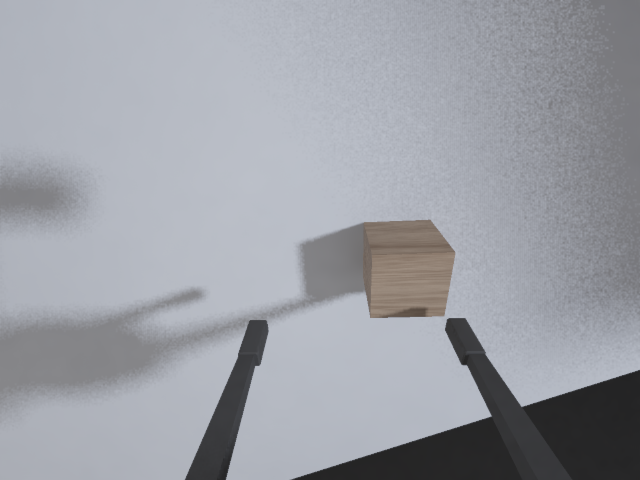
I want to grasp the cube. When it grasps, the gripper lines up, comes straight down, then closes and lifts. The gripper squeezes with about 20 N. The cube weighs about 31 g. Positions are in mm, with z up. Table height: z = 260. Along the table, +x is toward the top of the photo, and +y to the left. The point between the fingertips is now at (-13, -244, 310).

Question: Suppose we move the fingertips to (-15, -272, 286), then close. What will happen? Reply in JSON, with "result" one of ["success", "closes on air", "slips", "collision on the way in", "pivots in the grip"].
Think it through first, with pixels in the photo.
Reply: Open fingertips: (326, 298) and (481, 296)
Their height above the table: 26 mm
Way in: clear.
The fingers overlap it by 11 mm from their tips.
Width at the pads: 36 mm
Once gripped, the pads press on it head-on.
Weight: about 31 g
Center of mass: (401, 266), 14 mm horizontally from the middle of where it's gripped
The pads can hold that.
Answer: {"result": "success"}

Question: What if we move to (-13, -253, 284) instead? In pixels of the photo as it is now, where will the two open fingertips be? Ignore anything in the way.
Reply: (293, 292) and (445, 290)

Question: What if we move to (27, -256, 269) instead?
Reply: (298, 214) and (456, 210)

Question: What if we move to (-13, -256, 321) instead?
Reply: (290, 345) and (483, 344)
